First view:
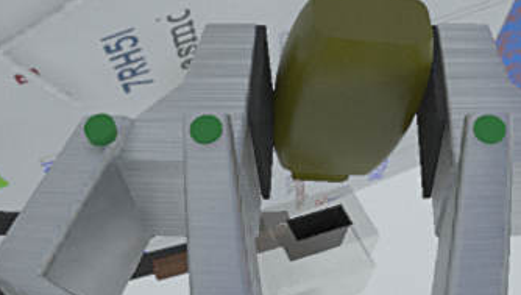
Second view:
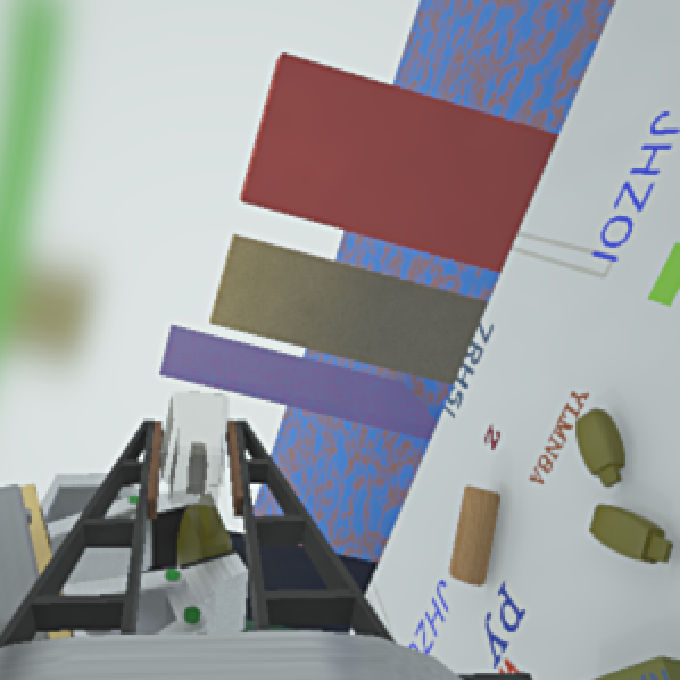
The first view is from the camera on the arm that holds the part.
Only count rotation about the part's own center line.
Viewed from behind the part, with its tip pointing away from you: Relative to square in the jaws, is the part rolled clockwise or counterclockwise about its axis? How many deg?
counterclockwise, 4°
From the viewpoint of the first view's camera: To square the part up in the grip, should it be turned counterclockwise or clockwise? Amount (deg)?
clockwise, 4°
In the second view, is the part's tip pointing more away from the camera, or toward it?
toward
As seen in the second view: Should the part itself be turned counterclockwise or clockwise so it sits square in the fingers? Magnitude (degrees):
counterclockwise, 4°
